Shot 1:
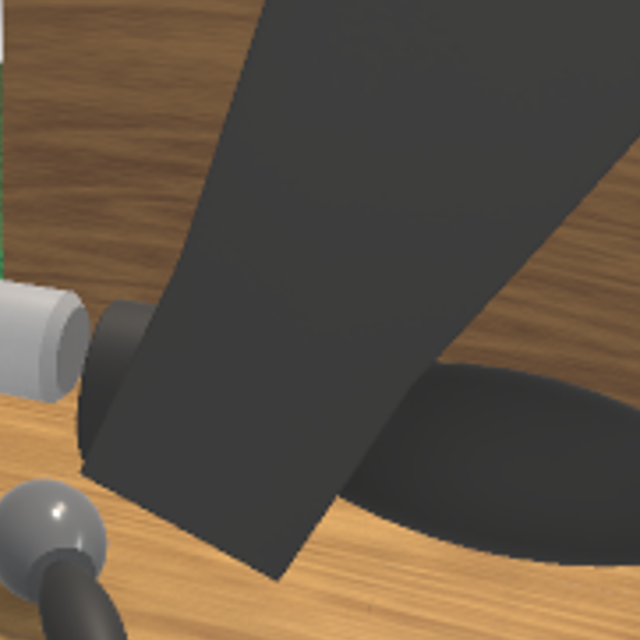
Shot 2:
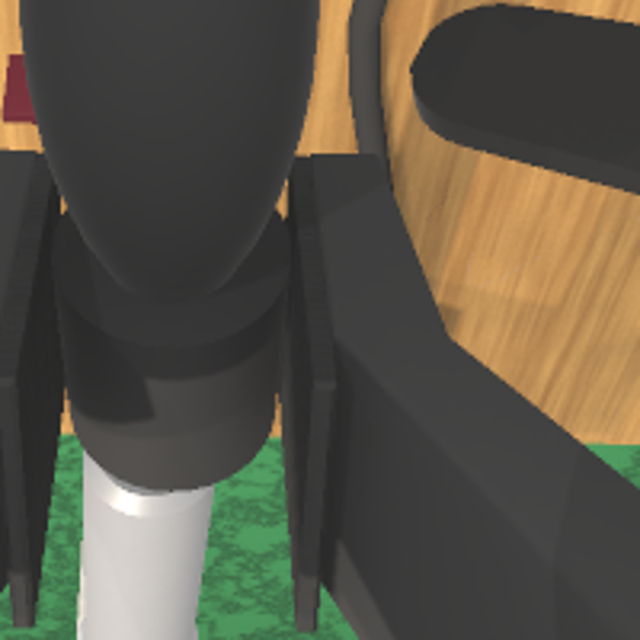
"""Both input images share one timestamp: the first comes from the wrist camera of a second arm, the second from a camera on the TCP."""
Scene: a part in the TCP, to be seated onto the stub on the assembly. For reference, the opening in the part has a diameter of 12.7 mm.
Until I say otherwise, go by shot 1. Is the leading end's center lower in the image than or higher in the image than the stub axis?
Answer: Lower

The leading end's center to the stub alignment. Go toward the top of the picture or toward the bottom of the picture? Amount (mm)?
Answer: Up, 2.9 mm

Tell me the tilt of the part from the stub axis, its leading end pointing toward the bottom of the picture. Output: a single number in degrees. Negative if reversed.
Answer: +1.2

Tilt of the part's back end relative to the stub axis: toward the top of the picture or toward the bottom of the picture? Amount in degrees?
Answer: Up, 1.2°

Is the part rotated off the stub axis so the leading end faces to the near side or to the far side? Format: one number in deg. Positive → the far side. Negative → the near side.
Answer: -2.6
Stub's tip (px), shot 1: (73, 350)
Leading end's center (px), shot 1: (104, 383)
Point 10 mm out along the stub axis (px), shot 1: (161, 367)
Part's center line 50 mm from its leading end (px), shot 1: (572, 476)
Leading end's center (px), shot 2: (172, 402)
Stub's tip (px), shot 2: (150, 449)
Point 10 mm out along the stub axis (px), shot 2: (154, 389)
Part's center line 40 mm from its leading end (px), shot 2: (170, 78)
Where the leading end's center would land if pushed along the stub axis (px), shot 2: (170, 427)
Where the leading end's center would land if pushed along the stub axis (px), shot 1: (66, 376)

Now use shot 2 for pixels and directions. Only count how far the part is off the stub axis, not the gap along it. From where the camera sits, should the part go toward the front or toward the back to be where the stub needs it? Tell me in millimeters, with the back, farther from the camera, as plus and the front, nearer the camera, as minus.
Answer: -2.4 mm

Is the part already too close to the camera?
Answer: No
